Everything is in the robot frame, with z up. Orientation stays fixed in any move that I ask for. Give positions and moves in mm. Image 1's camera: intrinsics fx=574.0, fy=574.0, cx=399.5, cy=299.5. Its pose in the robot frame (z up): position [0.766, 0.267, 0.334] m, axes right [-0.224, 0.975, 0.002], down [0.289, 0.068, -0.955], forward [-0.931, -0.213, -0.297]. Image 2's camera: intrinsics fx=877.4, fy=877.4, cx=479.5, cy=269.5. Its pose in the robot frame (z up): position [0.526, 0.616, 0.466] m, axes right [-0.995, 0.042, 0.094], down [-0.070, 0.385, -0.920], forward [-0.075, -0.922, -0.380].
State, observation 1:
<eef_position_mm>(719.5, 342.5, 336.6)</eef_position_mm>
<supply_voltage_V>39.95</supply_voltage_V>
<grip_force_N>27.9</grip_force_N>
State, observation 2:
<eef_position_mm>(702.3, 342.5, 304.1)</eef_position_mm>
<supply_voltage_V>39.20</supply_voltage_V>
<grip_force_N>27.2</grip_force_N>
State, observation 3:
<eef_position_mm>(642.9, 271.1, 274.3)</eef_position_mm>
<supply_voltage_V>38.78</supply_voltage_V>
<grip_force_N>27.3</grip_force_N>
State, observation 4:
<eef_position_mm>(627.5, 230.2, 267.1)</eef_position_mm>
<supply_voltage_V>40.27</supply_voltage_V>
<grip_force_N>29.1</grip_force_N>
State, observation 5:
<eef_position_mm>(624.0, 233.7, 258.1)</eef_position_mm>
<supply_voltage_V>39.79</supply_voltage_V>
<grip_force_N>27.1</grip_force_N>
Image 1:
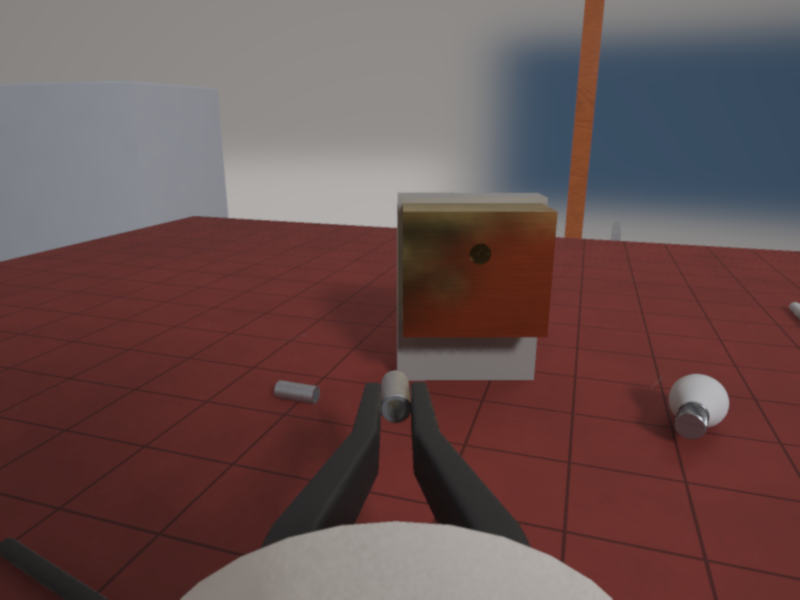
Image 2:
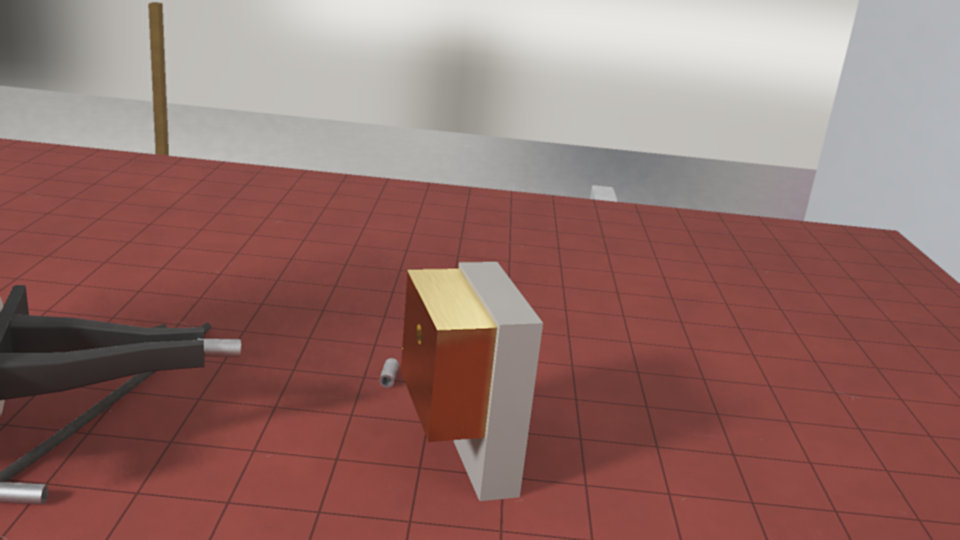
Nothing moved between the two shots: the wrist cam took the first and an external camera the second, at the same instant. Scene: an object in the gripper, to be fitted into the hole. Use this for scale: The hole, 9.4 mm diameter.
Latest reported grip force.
27.1 N
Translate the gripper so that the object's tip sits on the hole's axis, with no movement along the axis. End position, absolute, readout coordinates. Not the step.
(615.5, 269.6, 281.2)
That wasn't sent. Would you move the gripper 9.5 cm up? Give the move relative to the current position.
(0.0, 0.0, 95.0)
